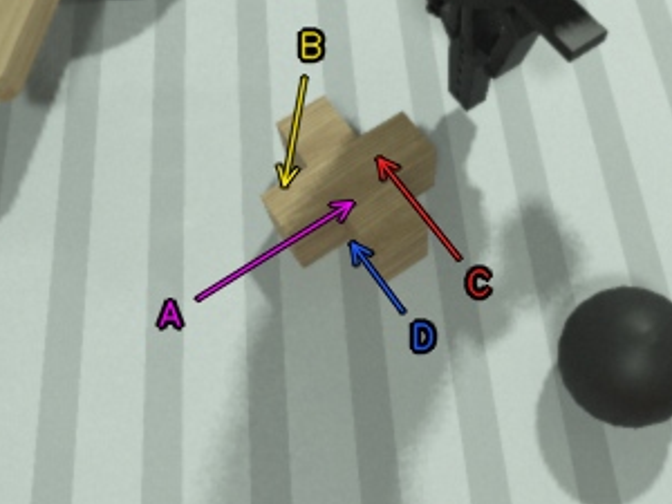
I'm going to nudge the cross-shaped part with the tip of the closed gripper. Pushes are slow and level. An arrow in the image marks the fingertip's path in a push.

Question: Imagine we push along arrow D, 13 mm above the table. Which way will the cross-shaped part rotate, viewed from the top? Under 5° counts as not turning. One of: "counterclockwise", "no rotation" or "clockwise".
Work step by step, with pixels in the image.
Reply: The push goes from [402, 311] to [352, 244].
In the image, it goes mostly up.
The center of mass is at [352, 190]. Projected to the push's height, it's at [353, 194].
The push's line passes left of the center of mass.
Pushing up, left of the center of mass, turns it clockwise.
Answer: clockwise
